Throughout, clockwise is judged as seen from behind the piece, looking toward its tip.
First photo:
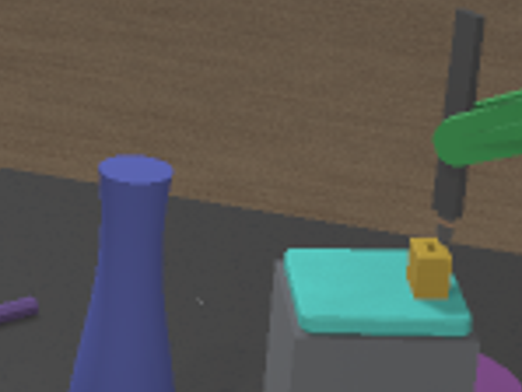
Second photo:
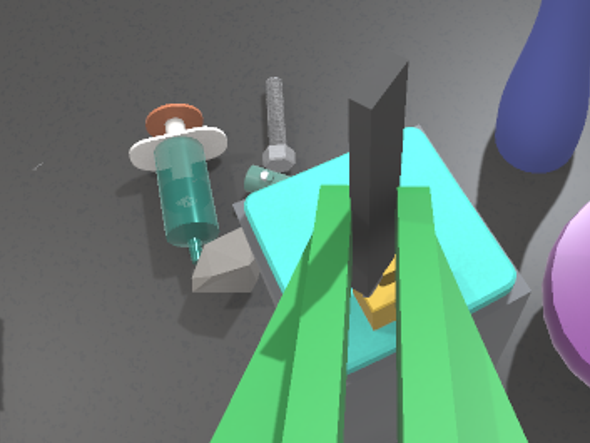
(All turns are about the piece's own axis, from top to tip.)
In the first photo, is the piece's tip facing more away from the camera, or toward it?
Away
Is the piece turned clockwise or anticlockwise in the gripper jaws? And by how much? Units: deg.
Clockwise, 30°
